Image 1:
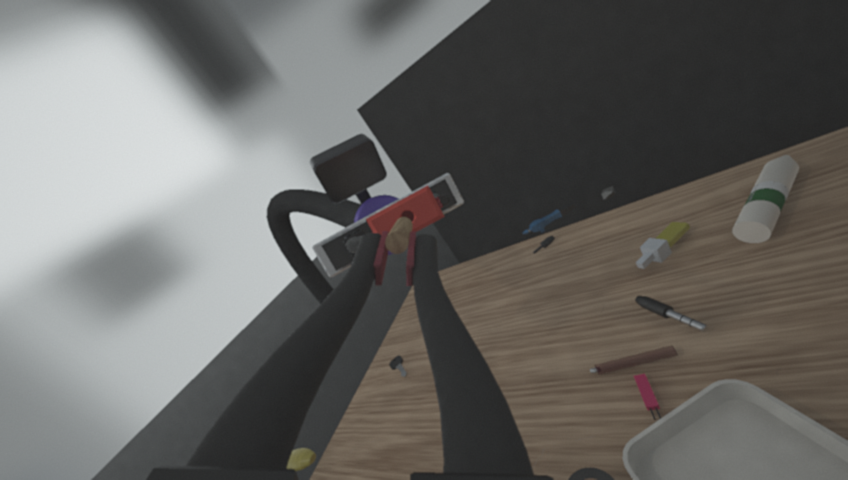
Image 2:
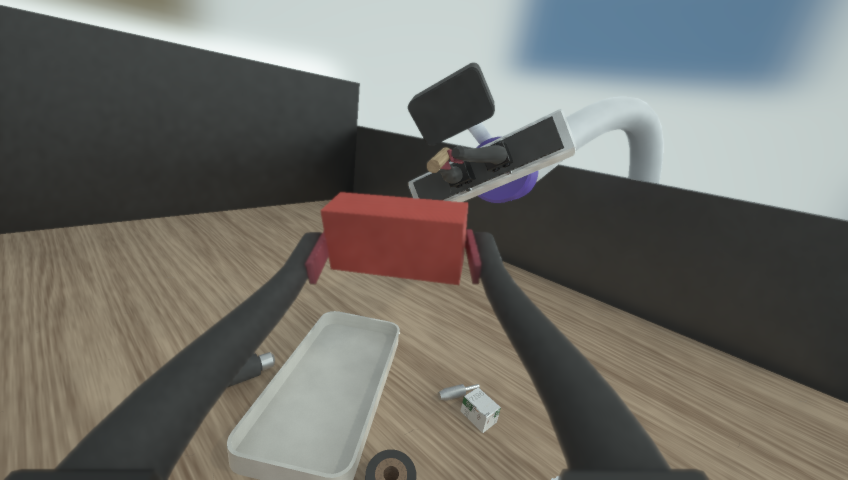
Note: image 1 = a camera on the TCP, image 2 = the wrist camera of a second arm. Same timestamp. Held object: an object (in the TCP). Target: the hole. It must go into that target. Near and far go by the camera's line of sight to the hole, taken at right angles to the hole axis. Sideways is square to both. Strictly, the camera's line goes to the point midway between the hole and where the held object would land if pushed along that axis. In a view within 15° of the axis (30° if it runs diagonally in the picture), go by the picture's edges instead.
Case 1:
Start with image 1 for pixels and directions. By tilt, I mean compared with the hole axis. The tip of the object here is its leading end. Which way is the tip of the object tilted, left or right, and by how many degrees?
Right, 2 degrees
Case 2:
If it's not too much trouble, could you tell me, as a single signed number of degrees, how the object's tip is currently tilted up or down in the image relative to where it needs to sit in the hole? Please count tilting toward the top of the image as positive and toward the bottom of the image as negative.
+5°
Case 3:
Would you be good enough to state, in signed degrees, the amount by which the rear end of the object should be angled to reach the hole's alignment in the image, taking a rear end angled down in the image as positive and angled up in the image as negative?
-5°
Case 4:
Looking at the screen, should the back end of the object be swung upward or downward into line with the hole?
upward
